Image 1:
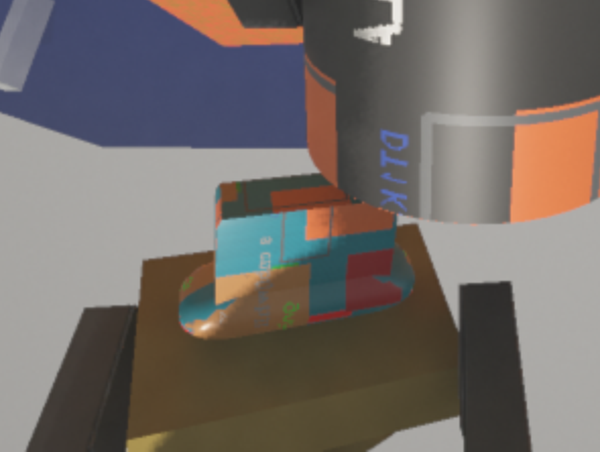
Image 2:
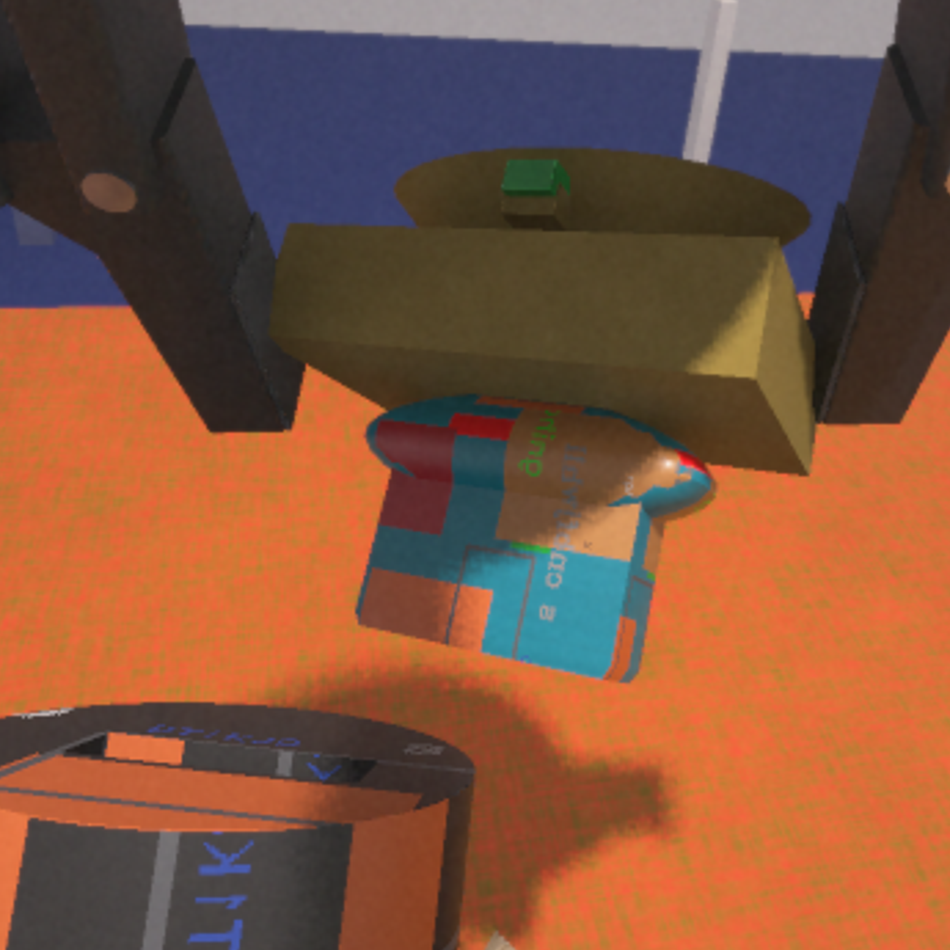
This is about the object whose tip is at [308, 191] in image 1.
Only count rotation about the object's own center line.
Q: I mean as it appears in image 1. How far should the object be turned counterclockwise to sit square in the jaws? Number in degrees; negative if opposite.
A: -20

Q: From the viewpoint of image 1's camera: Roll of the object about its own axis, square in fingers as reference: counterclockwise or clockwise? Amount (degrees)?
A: 20° counterclockwise
